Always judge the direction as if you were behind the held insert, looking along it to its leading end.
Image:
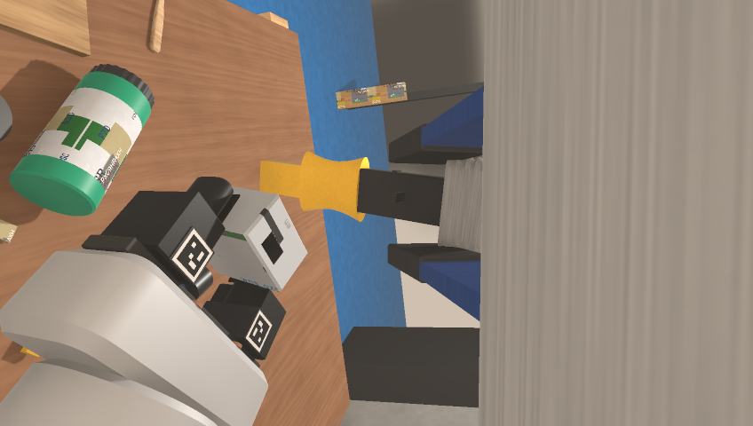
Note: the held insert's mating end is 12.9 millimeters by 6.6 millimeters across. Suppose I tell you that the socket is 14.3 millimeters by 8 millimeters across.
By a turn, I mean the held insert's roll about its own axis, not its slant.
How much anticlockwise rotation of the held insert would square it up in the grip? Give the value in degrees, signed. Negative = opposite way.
-6
